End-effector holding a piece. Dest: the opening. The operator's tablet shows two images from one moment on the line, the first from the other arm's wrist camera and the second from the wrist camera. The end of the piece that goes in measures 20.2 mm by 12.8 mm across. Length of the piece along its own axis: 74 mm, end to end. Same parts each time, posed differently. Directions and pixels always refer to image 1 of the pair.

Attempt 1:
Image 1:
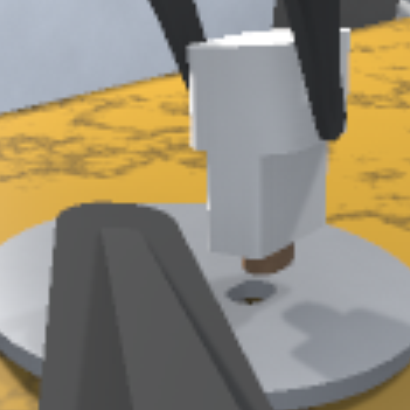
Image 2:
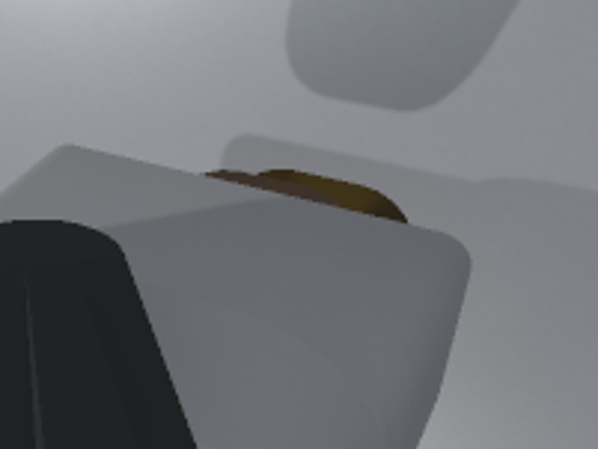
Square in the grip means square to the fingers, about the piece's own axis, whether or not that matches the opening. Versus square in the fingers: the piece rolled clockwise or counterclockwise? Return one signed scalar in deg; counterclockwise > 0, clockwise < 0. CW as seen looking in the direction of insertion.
0

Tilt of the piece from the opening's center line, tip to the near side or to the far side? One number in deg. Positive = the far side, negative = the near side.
-3

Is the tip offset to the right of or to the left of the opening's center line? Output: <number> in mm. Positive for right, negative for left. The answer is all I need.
+4.4

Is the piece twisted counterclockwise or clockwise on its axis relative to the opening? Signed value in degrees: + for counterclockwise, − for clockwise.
0

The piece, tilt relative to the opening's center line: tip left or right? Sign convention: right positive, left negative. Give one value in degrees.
+5

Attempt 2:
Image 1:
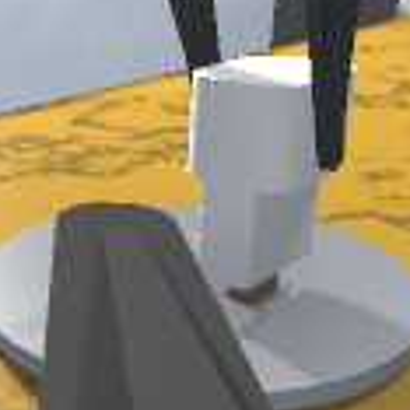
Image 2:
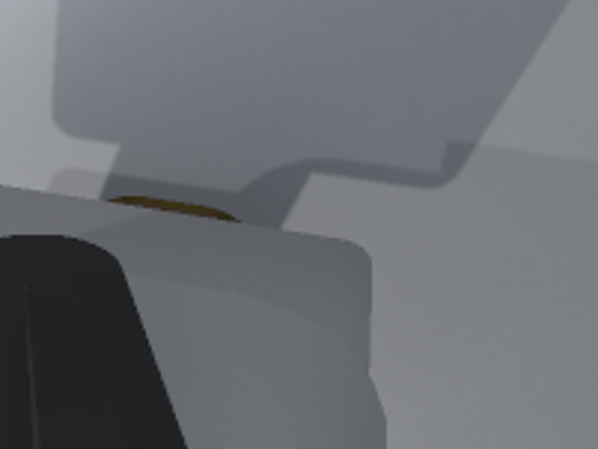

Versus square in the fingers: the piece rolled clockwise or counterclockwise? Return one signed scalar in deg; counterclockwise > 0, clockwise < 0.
0

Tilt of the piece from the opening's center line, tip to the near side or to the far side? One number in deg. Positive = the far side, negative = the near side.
0

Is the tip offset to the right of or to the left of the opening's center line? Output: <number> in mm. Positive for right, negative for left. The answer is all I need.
0.0

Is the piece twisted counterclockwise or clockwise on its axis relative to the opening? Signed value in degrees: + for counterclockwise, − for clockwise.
0

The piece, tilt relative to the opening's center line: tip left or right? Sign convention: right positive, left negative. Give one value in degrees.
0

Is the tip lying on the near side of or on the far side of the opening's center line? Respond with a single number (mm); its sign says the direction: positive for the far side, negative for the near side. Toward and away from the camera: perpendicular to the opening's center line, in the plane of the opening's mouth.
0.0

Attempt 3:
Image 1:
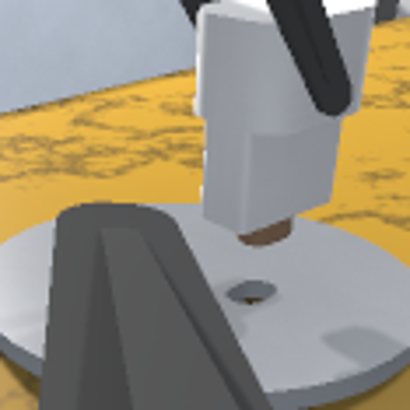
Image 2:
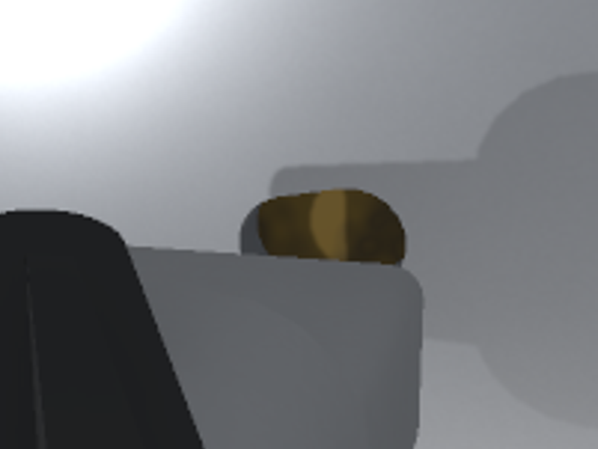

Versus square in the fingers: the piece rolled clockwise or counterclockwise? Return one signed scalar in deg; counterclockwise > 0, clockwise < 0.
+10

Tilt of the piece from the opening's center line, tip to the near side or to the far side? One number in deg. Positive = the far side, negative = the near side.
+4

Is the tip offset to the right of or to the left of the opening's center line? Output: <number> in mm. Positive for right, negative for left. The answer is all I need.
+2.1

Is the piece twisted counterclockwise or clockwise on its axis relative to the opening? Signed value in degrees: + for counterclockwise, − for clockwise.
-12

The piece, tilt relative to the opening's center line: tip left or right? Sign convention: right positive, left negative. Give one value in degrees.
0

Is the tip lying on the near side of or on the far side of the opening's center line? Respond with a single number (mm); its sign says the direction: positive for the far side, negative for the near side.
+3.9
